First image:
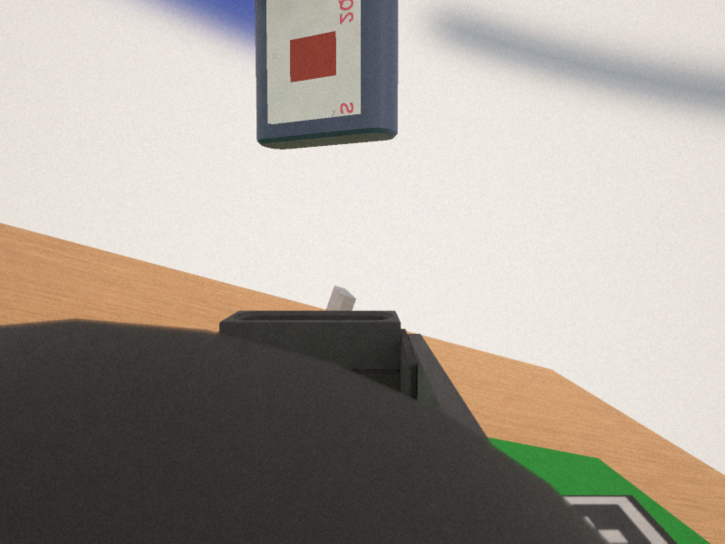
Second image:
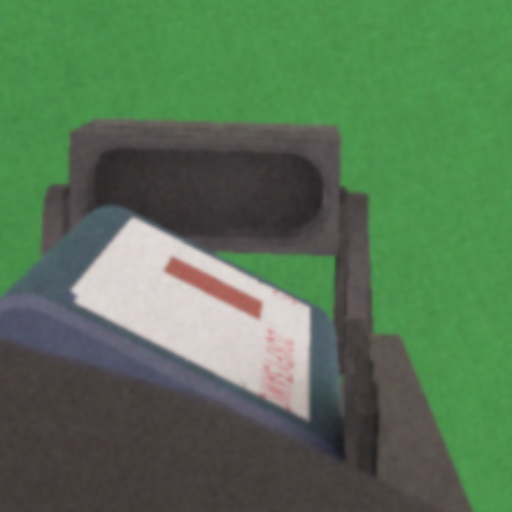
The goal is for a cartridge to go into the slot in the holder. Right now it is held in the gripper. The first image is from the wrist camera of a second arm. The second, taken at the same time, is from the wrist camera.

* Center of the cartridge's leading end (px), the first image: [324, 141]
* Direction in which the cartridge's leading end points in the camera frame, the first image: [0.00, 1.00, 0.07]
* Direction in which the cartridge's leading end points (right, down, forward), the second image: [0.01, -0.12, 0.99]
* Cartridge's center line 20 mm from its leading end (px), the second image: [191, 326]
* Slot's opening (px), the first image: [313, 315]
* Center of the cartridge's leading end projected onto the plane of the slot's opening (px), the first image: [325, 319]
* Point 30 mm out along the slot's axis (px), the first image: [313, 219]
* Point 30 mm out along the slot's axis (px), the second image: [190, 219]
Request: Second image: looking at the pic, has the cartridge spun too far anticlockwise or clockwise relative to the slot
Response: clockwise
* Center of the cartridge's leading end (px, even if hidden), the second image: [203, 294]
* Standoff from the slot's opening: 0.0523 m
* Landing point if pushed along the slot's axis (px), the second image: [225, 236]
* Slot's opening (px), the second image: [204, 194]
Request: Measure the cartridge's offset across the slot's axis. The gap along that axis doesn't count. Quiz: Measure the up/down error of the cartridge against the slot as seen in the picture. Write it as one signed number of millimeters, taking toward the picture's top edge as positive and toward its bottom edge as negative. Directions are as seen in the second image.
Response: -8.2 mm
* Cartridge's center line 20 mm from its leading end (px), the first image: [324, 71]
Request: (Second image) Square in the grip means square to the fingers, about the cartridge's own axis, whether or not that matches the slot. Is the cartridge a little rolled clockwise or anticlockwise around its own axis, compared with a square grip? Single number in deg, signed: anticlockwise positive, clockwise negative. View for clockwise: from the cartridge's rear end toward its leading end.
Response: -25.8
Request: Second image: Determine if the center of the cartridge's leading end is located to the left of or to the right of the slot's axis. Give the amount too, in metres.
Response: Right, 0.0040 m
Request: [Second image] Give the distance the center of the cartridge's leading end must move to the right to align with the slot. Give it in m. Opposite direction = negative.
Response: -0.0040
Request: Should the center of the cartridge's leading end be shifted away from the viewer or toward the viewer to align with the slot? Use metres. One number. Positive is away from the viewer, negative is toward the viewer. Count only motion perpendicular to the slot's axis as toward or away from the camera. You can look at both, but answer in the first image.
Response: +0.0084
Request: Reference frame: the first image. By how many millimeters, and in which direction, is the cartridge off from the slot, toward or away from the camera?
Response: 8.4 mm toward the camera
